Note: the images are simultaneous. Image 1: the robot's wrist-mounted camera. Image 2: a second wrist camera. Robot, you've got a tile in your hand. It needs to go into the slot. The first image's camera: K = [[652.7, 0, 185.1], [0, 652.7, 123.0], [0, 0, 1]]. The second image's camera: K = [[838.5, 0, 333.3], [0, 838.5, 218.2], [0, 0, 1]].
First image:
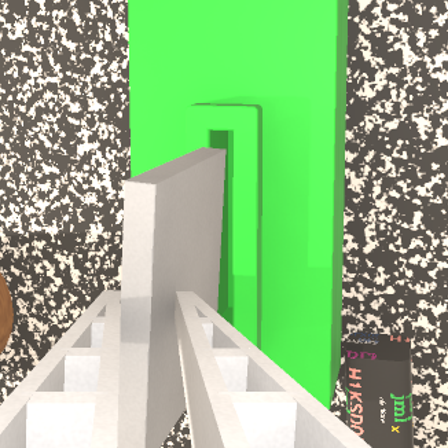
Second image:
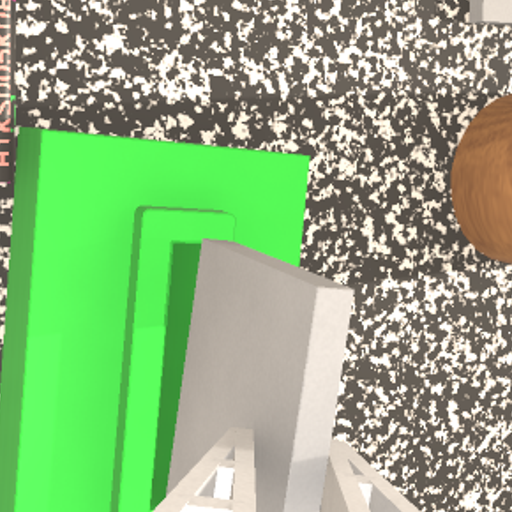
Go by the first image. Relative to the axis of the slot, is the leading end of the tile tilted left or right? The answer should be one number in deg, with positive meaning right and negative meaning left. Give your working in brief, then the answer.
Leading end at (208, 256)
50 mm back along its center line: (139, 324)
If it were straight, that would be at (139, 326)
The difference has a component of 0.6 px right
At about 4.37 px/mm, that's 0.6 / 4.37 = 0.1 mm
Its tail end leans asin(0.1 / 50) = 0° that way
Answer: 0
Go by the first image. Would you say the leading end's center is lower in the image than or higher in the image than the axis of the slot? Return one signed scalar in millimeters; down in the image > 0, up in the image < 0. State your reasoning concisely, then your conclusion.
Leading end at (208, 256), slot at (220, 234)
Gap along the axis ≈ 12.7 mm
Pushed straight in, it lands at (221, 244)
Its miss has a component of 10.0 px down in the image
Scale that way ≈ 3.21 px/mm
Offset = 10.0 / 3.21 = 3.1 mm
Answer: 3.1
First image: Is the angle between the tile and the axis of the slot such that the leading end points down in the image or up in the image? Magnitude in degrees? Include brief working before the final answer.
Leading end at (208, 256)
50 mm back along its center line: (139, 324)
If it were straight, that would be at (139, 326)
The difference has a component of 2.3 px up in the image
At about 4.49 px/mm, that's 2.3 / 4.49 = 0.5 mm
Its tail end leans asin(0.5 / 50) = 1° that way, so its leading end points down in the image
Answer: down, 1 deg
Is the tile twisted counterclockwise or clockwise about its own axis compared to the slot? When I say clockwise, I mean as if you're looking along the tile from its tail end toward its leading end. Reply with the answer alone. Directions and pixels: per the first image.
clockwise
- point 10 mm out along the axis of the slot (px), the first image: (211, 243)
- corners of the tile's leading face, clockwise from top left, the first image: (202, 146), (226, 149), (214, 363), (192, 358)
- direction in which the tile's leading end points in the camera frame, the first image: [0.33, -0.10, 0.94]
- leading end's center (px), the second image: (197, 381)
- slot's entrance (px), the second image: (177, 378)
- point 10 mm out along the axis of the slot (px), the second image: (191, 391)
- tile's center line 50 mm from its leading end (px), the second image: (300, 469)
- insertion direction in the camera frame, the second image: [-0.49, -0.12, 0.86]
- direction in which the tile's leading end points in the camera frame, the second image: [-0.48, -0.13, 0.87]
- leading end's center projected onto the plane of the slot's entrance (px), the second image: (177, 365)
